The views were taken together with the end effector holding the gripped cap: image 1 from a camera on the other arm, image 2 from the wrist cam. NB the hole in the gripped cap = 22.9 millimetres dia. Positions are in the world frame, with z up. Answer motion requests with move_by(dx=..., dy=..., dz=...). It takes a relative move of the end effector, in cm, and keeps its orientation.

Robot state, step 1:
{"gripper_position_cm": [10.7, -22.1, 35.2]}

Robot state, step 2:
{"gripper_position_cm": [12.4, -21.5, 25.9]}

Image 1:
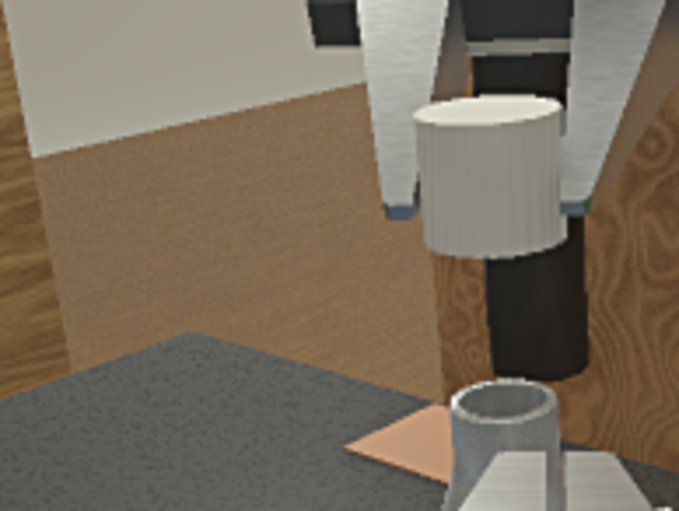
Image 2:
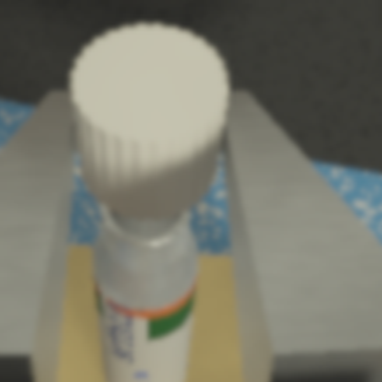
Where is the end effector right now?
[12.4, -21.5, 25.9]

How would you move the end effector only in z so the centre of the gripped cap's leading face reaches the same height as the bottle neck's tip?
move_by(dx=0.0, dy=0.0, dz=-3.1)

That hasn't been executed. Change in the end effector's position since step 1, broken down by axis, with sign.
[1.7, 0.6, -9.3]
